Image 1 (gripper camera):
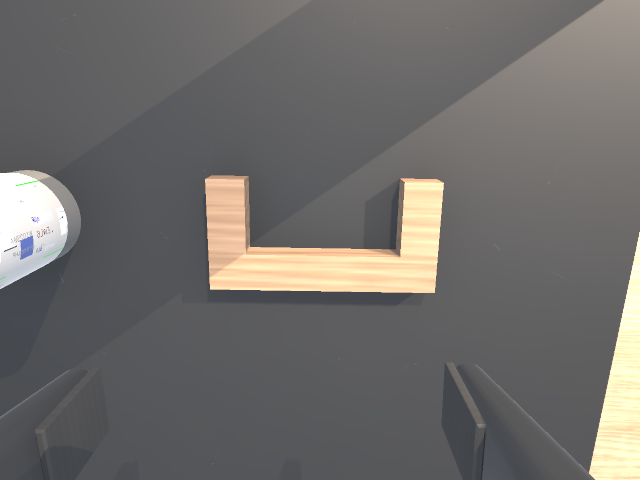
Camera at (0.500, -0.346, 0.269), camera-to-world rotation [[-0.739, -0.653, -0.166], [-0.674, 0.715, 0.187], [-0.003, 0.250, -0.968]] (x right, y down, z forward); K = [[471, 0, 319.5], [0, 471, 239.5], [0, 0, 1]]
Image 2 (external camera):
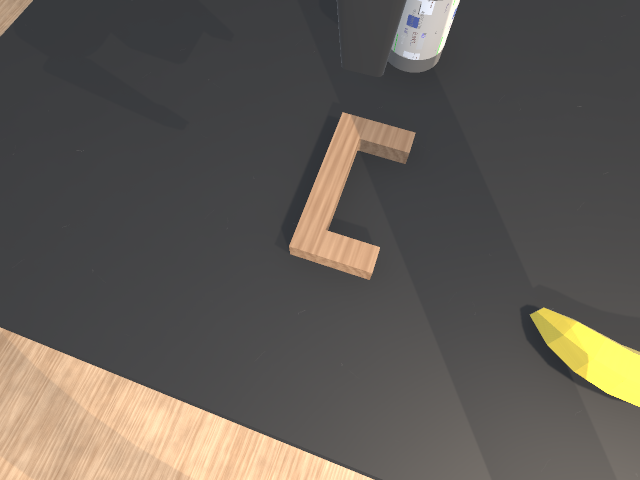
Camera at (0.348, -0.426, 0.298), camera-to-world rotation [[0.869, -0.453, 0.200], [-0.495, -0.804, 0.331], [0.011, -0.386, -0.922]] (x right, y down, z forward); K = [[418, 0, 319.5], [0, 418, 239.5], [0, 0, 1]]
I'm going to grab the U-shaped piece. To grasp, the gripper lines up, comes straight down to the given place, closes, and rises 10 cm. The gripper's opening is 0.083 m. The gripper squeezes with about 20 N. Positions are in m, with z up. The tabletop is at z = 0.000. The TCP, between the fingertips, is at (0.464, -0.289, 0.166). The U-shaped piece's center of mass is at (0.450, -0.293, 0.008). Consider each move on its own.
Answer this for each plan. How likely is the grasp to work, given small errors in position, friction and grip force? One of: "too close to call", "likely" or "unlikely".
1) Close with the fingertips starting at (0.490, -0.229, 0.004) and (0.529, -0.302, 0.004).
too close to call
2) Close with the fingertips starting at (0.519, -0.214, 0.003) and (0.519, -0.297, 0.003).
unlikely
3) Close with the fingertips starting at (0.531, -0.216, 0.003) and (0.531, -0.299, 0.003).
unlikely
